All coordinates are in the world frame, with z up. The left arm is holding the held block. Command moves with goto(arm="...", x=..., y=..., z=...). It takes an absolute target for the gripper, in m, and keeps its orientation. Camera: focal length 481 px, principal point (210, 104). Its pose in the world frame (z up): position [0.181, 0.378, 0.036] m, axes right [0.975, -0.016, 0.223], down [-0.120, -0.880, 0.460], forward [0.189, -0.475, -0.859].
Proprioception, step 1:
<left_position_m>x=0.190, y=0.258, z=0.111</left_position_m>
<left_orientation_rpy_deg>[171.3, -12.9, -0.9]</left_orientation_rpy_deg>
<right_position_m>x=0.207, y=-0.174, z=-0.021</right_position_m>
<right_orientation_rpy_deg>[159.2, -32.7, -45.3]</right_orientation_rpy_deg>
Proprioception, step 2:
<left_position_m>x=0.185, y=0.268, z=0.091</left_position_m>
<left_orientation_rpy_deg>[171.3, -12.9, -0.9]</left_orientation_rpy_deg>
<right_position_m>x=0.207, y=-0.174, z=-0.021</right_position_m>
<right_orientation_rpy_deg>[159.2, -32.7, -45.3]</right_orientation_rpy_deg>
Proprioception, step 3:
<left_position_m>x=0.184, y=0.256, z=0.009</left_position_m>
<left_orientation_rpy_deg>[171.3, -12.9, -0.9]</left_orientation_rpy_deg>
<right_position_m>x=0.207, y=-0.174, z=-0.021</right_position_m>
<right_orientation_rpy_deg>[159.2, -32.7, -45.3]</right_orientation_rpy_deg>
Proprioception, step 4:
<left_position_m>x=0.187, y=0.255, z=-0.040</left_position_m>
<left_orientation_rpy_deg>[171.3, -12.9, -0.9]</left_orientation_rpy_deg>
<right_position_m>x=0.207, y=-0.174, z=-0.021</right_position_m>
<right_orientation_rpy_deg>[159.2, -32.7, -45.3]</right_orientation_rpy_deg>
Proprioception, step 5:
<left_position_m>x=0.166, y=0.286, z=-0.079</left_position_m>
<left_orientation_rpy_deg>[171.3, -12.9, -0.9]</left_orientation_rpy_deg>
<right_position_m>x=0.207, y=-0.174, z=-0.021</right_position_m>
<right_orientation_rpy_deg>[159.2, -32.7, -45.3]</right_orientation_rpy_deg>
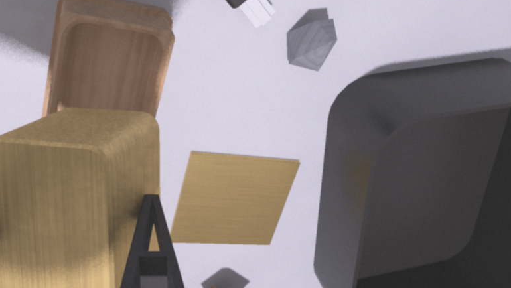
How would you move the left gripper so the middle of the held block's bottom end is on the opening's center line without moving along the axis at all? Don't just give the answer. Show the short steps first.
Now at x=0.166, y=0.286, z=-0.079
Move by x=0.002, y=0.008, z=0.000
x: 0.166 + 0.002 = 0.168
y: 0.286 + 0.008 = 0.294
z: -0.079 + 0.000 = -0.079
Final answer: goto(arm="left", x=0.168, y=0.294, z=-0.079)
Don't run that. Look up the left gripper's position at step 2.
x=0.185, y=0.268, z=0.091
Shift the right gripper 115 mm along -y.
goto(arm="right", x=0.207, y=-0.289, z=-0.021)
